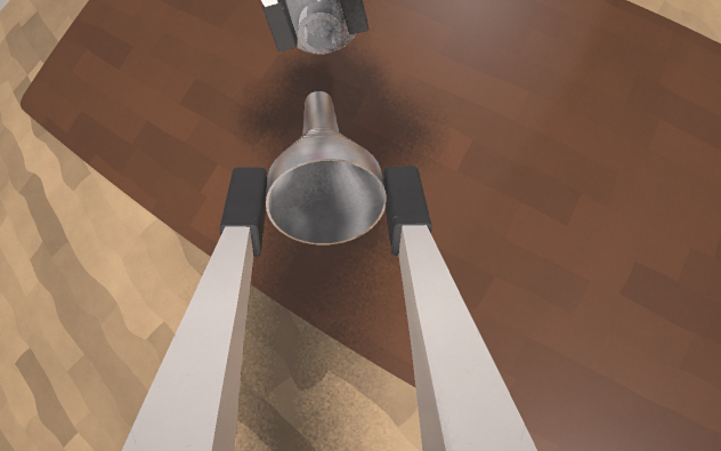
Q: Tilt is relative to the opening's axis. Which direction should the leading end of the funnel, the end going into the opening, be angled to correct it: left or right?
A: right
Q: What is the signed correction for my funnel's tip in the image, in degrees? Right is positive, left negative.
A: 3°
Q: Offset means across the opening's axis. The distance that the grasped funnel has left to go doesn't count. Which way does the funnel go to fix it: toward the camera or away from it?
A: Toward the camera, 2.8 mm.
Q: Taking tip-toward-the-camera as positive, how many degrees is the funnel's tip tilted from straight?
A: 5 degrees
